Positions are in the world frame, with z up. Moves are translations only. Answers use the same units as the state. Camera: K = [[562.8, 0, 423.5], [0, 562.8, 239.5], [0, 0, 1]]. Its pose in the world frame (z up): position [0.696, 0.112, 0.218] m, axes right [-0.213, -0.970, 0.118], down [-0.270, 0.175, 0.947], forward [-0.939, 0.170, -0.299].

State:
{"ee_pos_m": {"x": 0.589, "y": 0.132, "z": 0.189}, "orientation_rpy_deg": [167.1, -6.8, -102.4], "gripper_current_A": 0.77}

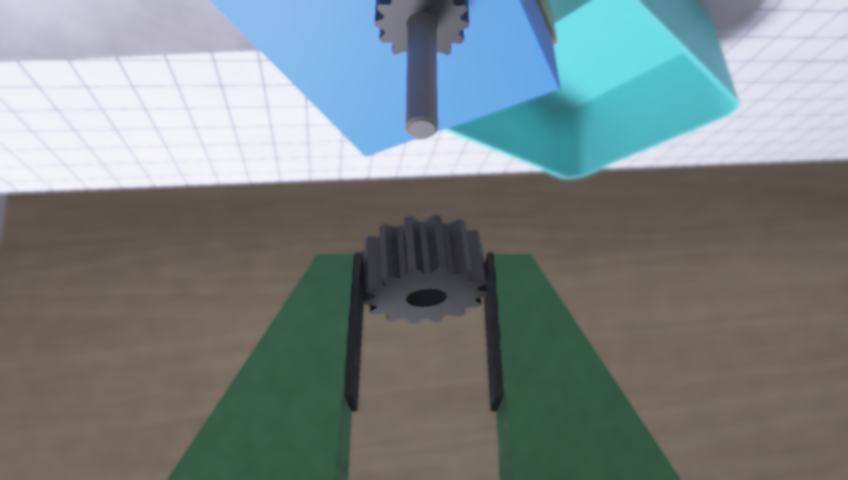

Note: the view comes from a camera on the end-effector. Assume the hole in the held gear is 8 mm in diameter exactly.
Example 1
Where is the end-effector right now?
{"x": 0.589, "y": 0.132, "z": 0.189}
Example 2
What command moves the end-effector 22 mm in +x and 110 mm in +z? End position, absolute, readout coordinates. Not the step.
{"x": 0.611, "y": 0.132, "z": 0.299}
